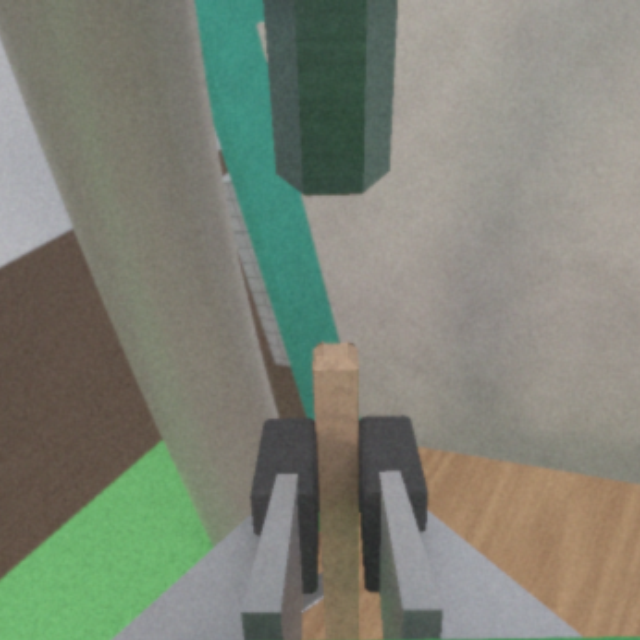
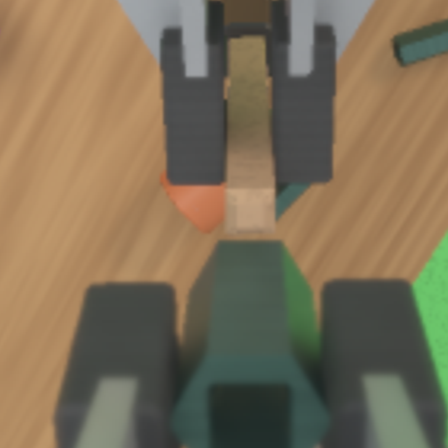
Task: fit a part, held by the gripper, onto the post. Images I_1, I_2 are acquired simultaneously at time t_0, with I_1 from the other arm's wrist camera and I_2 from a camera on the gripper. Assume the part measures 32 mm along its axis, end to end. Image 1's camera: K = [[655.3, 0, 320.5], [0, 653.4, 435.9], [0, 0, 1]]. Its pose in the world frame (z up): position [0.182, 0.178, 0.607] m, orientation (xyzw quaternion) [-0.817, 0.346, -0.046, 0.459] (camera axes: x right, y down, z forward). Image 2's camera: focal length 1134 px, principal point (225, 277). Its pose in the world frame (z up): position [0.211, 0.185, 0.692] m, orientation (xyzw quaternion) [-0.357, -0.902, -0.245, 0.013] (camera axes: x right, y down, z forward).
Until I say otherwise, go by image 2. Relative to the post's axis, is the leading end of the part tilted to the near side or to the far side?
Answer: far side
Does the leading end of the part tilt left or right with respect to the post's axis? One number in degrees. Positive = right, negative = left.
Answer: 0.4
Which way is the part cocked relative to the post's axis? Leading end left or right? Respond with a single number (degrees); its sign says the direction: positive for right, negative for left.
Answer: 0.4
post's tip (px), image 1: (335, 349)
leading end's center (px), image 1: (332, 175)
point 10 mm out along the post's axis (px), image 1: (333, 281)
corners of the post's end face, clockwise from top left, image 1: (317, 341), (353, 340), (354, 357), (316, 358)
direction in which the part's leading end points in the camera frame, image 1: [0.03, 0.71, 0.70]
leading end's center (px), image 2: (250, 290)
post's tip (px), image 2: (250, 216)
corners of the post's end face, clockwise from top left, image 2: (229, 197), (271, 197), (271, 234), (230, 235)
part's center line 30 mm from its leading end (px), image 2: (249, 411)
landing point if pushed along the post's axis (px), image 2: (248, 200)
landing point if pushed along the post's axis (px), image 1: (336, 356)
